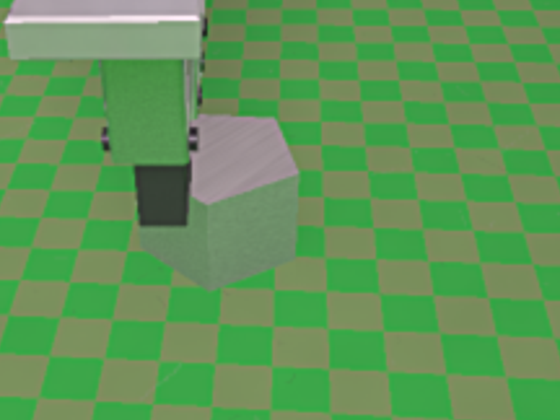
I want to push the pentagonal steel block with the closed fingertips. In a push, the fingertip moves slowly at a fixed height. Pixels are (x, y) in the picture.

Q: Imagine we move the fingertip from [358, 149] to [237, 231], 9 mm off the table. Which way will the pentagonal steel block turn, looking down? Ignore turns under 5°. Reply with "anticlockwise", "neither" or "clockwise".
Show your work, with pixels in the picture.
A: In the picture, it goes mostly left.
The center of mass is at [219, 196]. Projected to the push's height, it's at [219, 210].
The push's line passes below the center of mass.
Pushing left, below the center of mass, turns it clockwise.
Answer: clockwise
